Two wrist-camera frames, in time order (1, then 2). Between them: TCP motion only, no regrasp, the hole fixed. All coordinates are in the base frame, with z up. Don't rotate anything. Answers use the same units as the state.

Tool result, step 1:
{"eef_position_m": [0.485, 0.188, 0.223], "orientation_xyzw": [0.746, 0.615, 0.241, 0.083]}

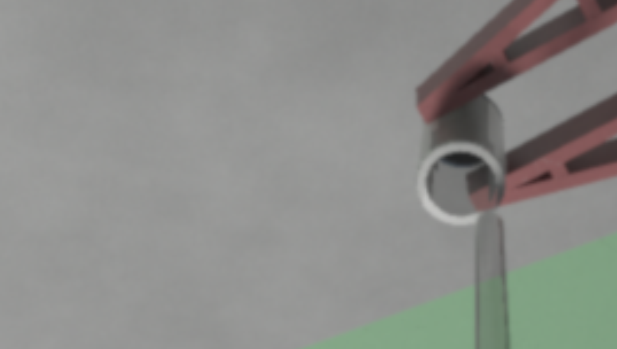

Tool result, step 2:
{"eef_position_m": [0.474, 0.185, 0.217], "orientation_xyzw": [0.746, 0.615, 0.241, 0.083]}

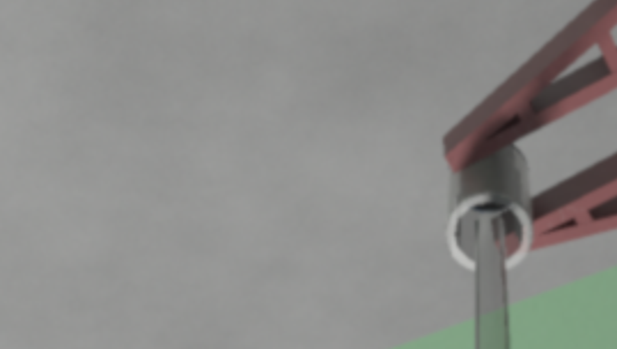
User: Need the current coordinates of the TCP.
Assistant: [0.474, 0.185, 0.217]
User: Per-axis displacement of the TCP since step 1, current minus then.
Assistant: [-0.011, -0.003, -0.006]
